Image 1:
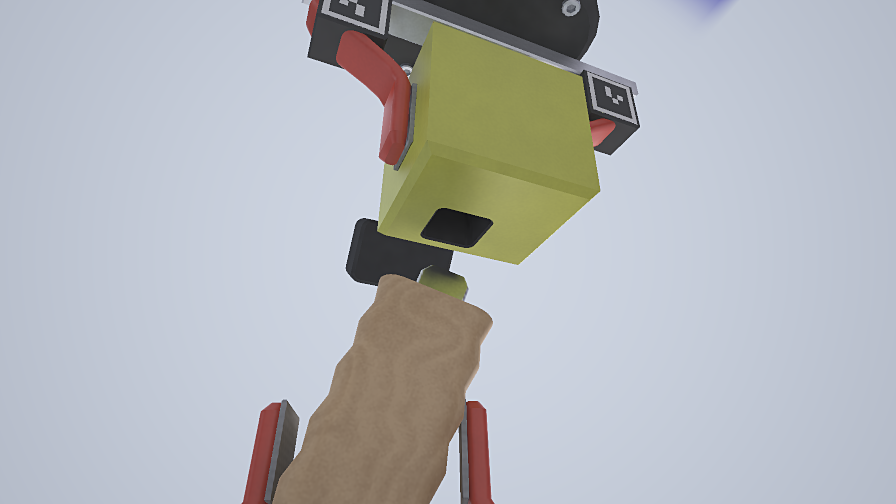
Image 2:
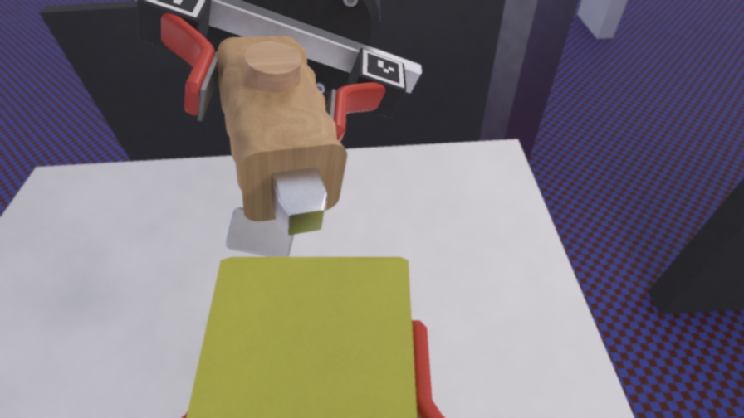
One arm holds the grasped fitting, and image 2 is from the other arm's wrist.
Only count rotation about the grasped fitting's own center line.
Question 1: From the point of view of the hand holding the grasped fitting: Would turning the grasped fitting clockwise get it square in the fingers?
no
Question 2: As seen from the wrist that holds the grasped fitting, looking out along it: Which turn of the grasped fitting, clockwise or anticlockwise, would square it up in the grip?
anticlockwise
